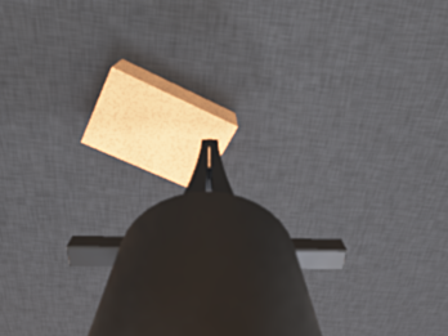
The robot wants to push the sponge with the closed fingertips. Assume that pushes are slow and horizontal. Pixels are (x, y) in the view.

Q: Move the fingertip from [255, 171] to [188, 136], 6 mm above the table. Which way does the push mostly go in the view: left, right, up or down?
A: left

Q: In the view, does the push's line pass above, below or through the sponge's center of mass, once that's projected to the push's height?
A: Through it

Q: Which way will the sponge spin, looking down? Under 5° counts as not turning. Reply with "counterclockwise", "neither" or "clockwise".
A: neither
